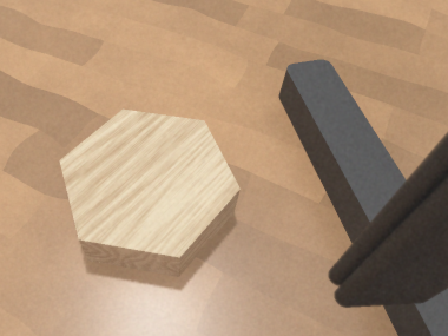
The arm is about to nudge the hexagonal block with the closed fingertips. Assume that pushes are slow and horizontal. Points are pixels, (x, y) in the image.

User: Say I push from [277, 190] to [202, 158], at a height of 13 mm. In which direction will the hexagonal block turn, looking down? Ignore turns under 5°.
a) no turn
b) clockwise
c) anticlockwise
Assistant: c
